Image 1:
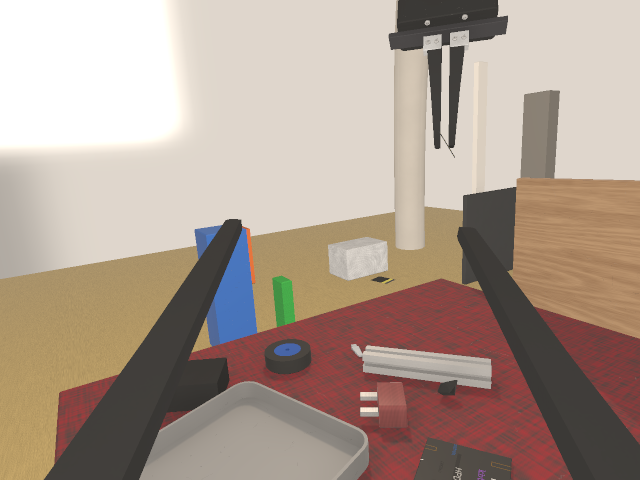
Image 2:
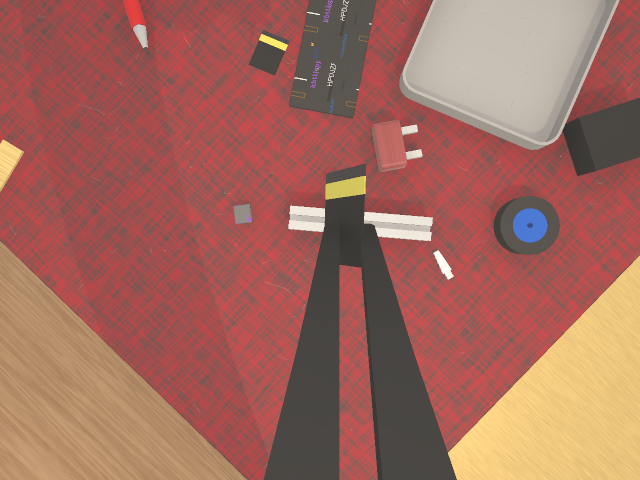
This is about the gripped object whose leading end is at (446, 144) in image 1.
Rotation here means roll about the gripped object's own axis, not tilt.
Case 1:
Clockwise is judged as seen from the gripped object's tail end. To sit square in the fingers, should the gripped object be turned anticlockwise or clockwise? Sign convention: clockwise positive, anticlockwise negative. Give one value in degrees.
-30
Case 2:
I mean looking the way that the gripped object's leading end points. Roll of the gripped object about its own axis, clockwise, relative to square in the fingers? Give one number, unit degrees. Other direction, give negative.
30
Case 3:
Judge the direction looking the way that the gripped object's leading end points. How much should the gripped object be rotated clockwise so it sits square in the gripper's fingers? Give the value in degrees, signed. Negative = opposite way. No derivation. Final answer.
-30
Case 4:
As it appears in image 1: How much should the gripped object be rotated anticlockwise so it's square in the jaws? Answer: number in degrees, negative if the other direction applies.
-30
